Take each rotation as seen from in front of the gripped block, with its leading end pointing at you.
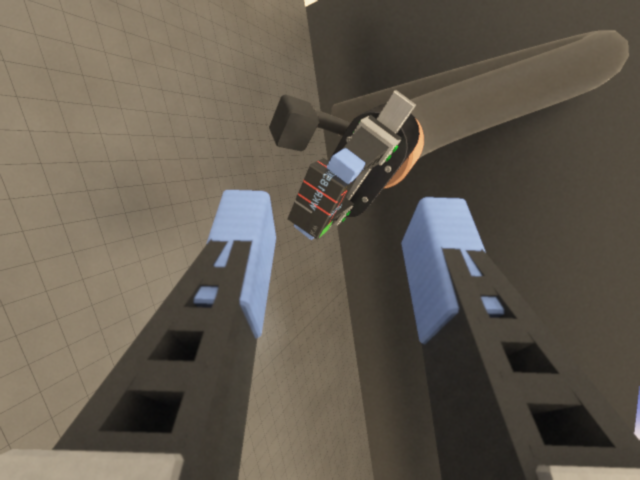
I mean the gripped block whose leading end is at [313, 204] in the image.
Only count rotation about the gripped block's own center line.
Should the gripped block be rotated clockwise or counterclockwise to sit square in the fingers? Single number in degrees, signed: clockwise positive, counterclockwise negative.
+6

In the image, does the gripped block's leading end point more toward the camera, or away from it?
Toward
